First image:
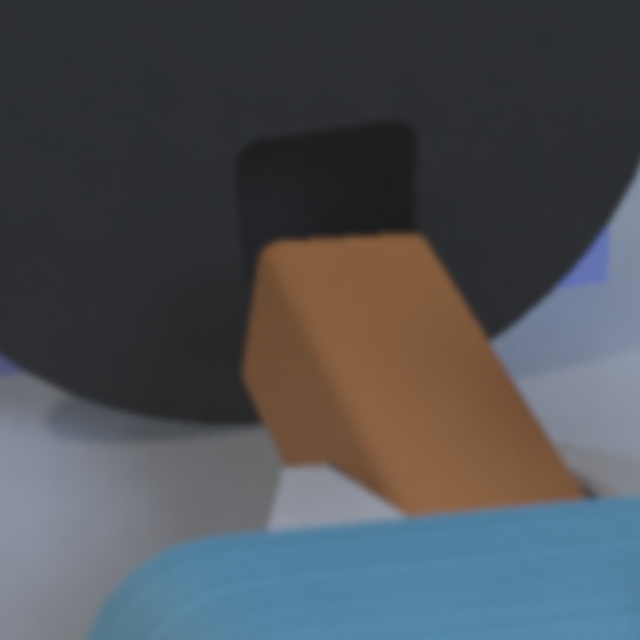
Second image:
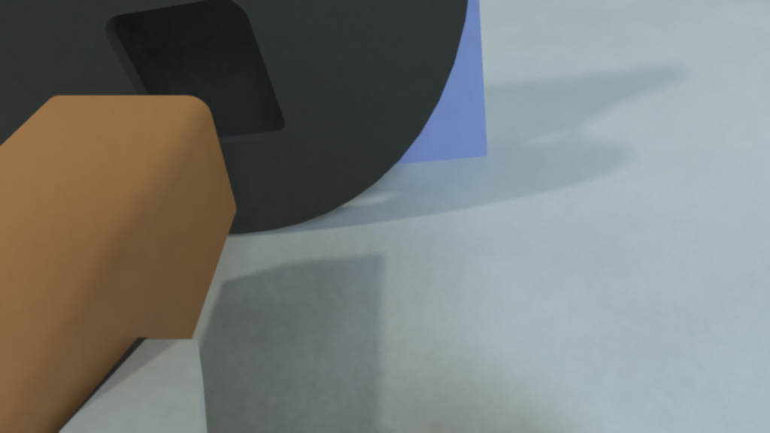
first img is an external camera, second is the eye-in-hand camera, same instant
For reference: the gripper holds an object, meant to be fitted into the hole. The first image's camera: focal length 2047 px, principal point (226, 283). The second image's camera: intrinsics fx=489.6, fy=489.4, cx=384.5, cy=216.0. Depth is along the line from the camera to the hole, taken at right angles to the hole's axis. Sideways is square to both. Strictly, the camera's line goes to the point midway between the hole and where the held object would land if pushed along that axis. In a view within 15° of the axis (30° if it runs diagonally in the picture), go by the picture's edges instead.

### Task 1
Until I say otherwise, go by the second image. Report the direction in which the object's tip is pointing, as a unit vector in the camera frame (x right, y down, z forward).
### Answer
[0.00, -0.67, 0.75]

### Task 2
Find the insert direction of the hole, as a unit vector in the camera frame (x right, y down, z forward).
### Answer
[0.10, -0.66, 0.75]

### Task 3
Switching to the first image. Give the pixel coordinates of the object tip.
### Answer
(334, 312)

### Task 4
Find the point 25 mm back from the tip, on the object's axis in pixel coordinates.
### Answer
(382, 401)

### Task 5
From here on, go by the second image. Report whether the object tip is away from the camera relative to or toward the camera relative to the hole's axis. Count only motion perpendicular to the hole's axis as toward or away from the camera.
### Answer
away

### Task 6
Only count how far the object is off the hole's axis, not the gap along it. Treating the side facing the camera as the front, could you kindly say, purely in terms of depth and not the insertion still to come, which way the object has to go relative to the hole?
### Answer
Toward the front

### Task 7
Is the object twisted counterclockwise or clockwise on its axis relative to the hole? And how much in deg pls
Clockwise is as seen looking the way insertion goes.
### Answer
clockwise, 10°

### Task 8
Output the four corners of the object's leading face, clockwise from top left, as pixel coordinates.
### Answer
(40, 95), (206, 95), (239, 218), (103, 218)

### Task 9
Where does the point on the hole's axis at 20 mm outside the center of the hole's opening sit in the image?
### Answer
(159, 128)

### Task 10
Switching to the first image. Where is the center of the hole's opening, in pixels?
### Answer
(329, 208)

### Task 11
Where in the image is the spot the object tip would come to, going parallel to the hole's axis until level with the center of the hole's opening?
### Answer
(307, 241)

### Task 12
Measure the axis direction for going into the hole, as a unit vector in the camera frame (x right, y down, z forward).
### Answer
[-0.17, -0.55, 0.82]

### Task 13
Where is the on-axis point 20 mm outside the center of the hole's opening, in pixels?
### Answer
(354, 271)

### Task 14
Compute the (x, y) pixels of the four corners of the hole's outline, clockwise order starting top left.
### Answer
(232, 142), (418, 115), (420, 271), (244, 298)

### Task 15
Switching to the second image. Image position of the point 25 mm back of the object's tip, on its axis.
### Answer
(94, 254)

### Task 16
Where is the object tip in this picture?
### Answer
(149, 163)

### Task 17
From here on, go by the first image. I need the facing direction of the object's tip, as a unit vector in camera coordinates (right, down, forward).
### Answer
[-0.27, -0.56, 0.79]

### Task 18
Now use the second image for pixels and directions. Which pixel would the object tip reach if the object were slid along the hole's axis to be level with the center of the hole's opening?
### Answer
(194, 108)

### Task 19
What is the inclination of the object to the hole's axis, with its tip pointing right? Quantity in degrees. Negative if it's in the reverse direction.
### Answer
-4

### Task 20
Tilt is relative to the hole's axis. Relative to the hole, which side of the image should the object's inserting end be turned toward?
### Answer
Right

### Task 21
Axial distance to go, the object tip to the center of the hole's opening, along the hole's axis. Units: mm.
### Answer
22.4 mm

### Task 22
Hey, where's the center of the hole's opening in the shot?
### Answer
(199, 81)

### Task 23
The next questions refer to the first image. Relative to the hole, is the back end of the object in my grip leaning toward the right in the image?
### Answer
Yes
